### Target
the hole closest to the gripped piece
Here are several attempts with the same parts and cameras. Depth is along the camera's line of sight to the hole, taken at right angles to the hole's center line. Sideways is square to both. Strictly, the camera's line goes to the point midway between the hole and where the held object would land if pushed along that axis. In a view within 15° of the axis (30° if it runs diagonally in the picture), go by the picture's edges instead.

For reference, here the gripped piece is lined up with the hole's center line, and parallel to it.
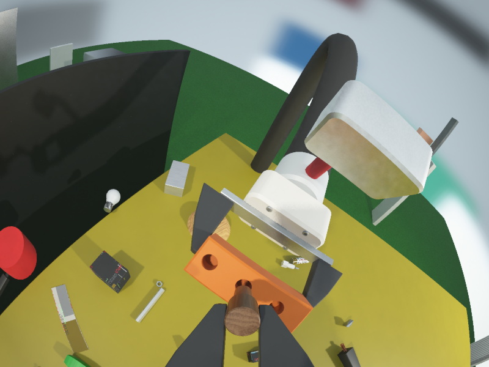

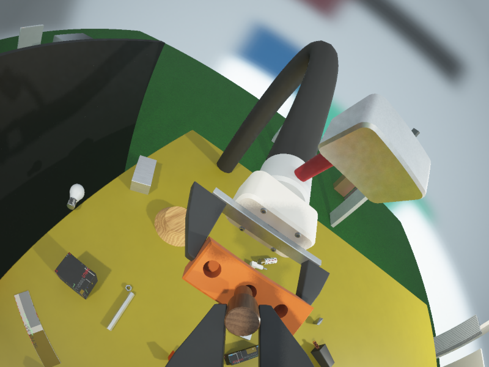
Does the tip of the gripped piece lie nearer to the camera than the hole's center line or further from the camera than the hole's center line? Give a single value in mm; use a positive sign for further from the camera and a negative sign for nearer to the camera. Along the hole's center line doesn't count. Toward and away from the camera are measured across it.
-3.0
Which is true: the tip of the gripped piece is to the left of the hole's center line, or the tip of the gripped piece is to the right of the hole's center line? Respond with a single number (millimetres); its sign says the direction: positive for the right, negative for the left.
-2.3
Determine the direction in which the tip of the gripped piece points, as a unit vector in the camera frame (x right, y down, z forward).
[0.00, 0.17, 0.99]

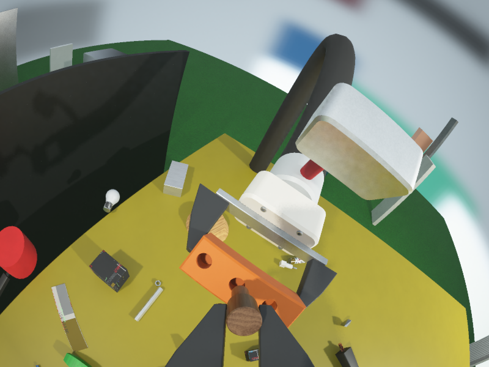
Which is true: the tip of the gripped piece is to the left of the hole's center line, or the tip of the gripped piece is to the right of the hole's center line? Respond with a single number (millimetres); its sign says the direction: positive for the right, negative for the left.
2.2
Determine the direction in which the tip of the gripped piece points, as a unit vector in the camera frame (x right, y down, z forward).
[-0.07, 0.17, 0.98]
